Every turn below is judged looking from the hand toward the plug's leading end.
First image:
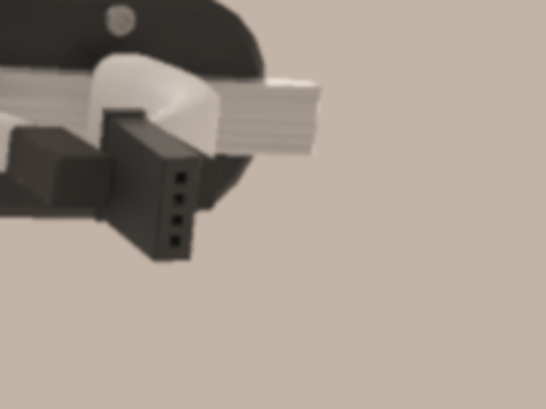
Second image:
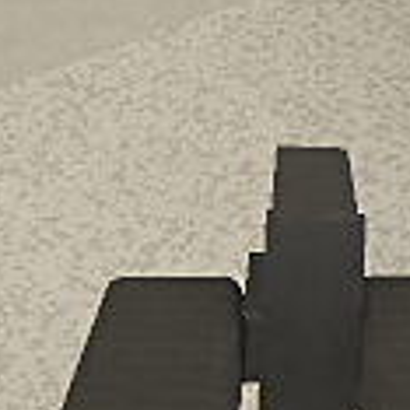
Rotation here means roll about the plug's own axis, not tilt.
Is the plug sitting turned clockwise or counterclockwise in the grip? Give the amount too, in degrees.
3 degrees clockwise
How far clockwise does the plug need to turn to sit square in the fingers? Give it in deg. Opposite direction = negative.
-3
